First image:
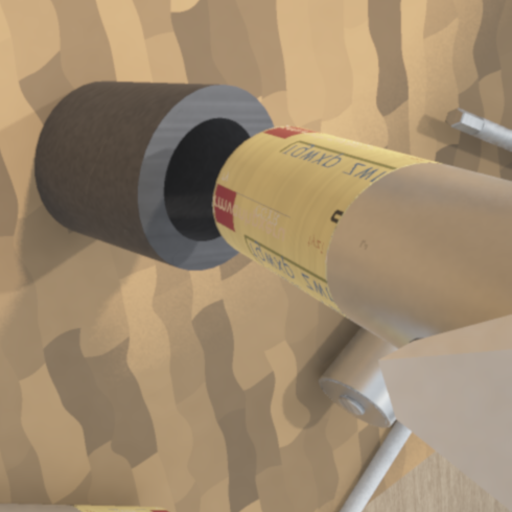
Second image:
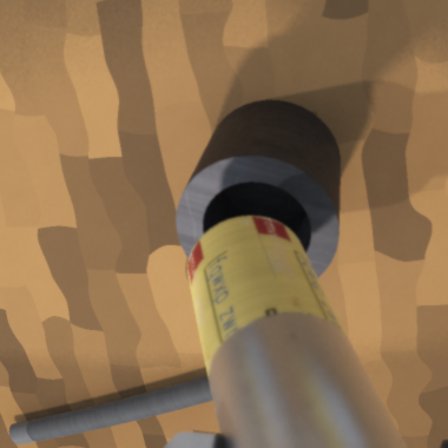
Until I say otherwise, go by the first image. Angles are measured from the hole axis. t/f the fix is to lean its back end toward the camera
false

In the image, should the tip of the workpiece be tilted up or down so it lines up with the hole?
down
